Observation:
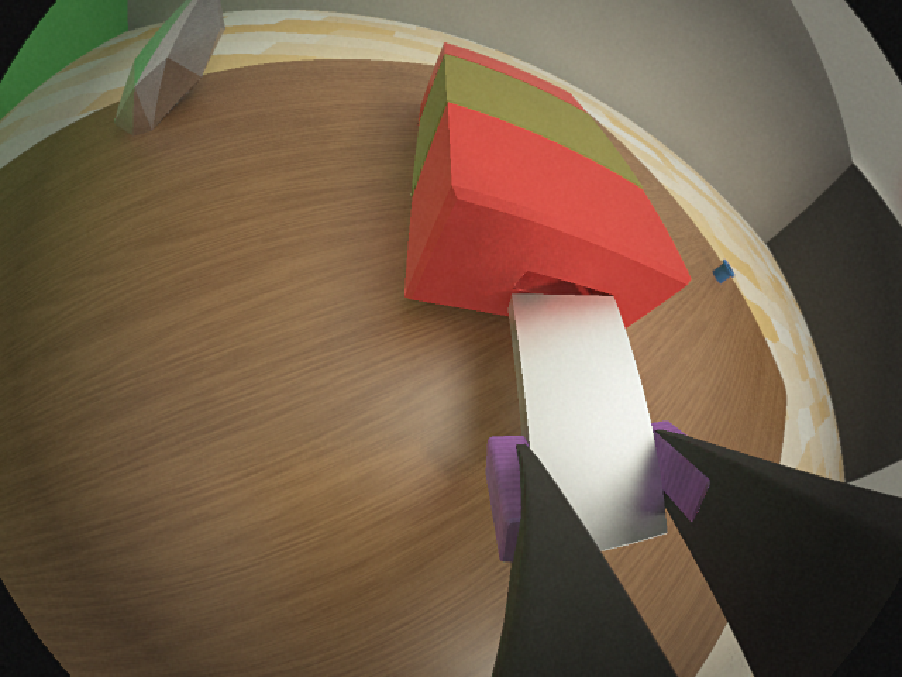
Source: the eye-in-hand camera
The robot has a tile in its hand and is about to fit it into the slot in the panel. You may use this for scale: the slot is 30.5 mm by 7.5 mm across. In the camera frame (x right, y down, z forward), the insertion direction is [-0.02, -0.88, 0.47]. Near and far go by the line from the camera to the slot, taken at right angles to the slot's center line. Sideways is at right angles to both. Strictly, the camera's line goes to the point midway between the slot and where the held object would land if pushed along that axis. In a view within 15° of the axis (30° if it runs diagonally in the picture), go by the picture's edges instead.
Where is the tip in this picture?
x=562, y=302

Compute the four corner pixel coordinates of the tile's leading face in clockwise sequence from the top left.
x=511, y=293, x=613, y=295, x=604, y=310, x=507, y=309

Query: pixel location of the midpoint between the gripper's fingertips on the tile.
x=585, y=449

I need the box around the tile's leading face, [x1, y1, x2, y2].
[507, 293, 613, 310]

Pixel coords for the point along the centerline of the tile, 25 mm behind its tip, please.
x=581, y=386

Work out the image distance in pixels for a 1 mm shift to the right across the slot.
3.6

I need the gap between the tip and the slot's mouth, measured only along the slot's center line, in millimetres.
2 mm

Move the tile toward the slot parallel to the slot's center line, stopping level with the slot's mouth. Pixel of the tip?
x=560, y=295

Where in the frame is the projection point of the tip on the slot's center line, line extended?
x=568, y=298

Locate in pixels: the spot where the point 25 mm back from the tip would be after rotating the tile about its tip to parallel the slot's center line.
x=579, y=389

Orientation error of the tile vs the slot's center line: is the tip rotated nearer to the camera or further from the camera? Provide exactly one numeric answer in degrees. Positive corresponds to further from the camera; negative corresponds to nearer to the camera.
5.1

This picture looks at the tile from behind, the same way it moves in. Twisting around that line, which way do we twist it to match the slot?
Clockwise.

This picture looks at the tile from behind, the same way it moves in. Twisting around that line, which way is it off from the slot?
Counterclockwise.

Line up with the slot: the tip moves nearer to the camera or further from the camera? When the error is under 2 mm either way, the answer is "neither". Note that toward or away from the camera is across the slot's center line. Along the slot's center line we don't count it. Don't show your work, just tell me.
neither

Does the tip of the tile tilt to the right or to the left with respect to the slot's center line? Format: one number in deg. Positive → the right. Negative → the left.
-1.1

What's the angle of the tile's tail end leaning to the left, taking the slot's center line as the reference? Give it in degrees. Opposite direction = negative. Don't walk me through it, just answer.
-1.1

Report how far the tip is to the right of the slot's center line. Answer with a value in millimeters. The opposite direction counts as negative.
-2

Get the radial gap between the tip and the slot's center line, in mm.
2 mm
